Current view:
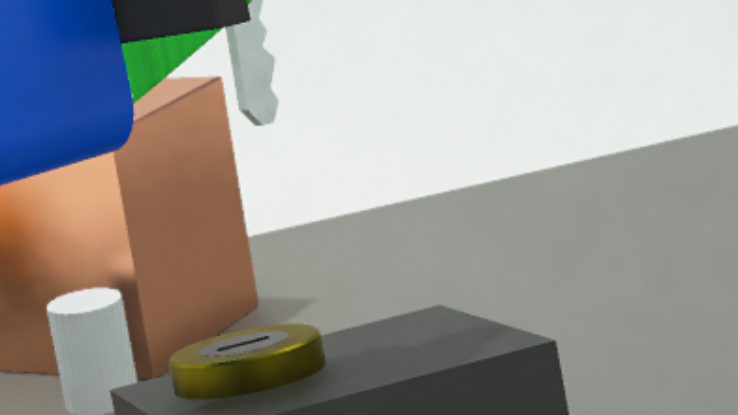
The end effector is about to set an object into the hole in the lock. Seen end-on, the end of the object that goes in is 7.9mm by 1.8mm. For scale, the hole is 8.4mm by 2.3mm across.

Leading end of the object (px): [264, 124]
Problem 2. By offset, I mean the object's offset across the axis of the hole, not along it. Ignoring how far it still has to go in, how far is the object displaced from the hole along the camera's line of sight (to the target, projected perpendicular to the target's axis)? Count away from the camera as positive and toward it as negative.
+6.0 mm
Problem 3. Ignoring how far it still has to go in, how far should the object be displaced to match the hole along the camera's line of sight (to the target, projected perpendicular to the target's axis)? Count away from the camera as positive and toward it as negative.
-6.0 mm
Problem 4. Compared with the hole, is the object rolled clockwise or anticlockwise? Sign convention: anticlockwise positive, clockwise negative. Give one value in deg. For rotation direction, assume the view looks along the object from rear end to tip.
29
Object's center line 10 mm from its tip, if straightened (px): [251, 58]
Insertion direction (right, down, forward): [0.20, 0.96, 0.19]
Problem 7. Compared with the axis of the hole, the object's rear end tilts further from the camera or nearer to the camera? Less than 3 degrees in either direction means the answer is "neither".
neither
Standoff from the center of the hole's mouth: 31.3 mm
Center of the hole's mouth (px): [243, 344]
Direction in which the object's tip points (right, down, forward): [0.17, 0.96, 0.21]
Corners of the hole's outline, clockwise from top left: [215, 349], [267, 336], [271, 338], [219, 351]
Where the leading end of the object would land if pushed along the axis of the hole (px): [304, 324]
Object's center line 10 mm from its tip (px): [253, 58]
